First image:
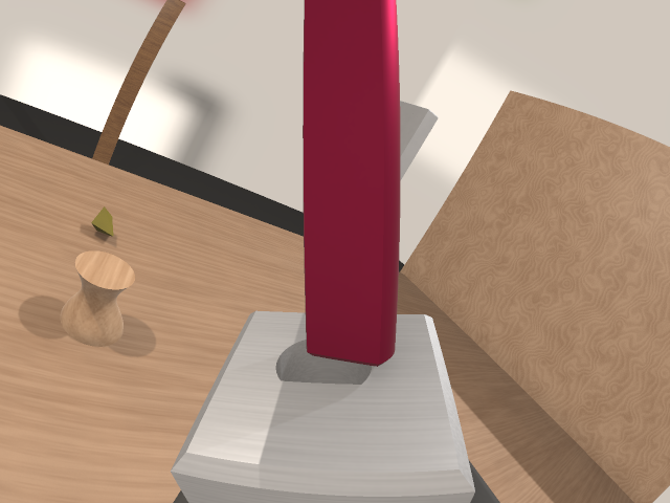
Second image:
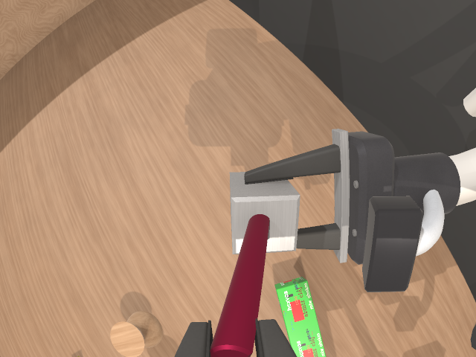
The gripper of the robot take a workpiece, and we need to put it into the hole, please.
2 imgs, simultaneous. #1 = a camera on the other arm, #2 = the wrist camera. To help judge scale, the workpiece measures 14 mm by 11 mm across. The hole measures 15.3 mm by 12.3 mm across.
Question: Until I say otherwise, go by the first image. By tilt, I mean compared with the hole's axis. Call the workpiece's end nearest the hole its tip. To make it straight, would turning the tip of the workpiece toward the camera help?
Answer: No
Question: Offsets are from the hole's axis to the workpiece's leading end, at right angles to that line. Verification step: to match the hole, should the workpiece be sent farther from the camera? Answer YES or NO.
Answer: NO
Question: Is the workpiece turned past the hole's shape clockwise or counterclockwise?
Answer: clockwise
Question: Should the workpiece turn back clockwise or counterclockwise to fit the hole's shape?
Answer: counterclockwise
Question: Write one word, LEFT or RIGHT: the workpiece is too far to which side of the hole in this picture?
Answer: RIGHT
